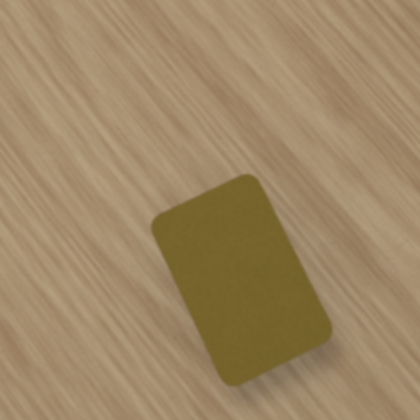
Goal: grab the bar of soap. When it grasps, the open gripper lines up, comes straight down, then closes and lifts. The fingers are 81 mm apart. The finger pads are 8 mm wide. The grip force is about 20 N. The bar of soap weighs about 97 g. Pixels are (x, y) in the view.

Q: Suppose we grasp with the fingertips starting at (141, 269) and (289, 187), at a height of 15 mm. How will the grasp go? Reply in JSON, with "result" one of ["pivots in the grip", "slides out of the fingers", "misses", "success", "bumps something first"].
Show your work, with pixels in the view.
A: Way in: clear.
The fingers overlap it by 11 mm from their tips.
Width at the pads: 55 mm
Once gripped, the pads press on it head-on.
Weight: about 97 g
Center of mass: (240, 280), 27 mm horizontally from the middle of where it's gripped
The pads can hold that.
Answer: {"result": "success"}
